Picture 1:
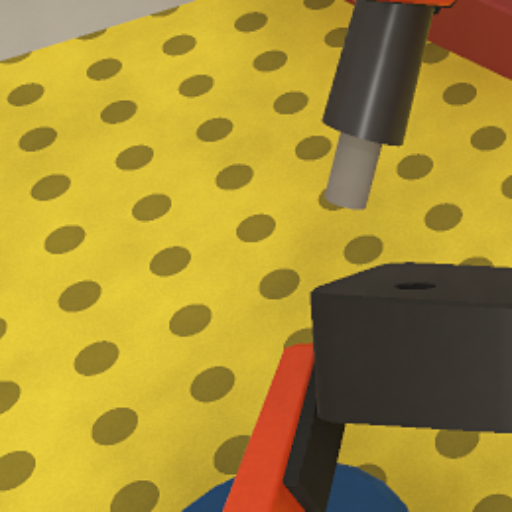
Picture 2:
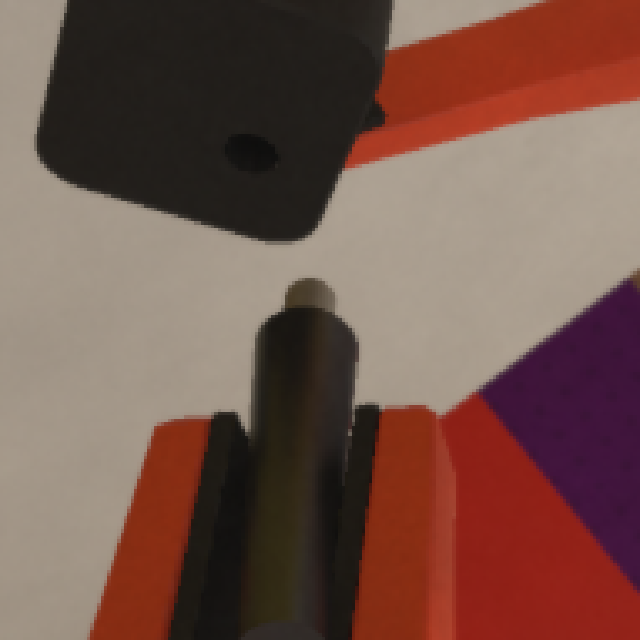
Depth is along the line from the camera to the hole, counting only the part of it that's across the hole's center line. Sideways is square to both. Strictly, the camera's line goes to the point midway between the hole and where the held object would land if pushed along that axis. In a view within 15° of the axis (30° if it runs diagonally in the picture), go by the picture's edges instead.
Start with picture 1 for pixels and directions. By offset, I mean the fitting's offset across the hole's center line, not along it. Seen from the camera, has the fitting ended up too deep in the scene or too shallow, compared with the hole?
Too shallow

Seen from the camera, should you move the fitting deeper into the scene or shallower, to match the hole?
Deeper

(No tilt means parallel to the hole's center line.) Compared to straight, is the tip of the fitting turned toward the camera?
No

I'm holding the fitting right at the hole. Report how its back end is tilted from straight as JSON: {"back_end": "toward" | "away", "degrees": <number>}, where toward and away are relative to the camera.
{"back_end": "toward", "degrees": 7}

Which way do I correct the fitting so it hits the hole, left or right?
right

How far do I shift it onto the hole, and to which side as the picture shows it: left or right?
8 mm to the right

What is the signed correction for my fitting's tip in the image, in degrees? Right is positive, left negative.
16°

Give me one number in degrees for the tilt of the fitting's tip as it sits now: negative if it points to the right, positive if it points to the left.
+16°

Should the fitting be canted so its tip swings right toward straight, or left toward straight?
Right
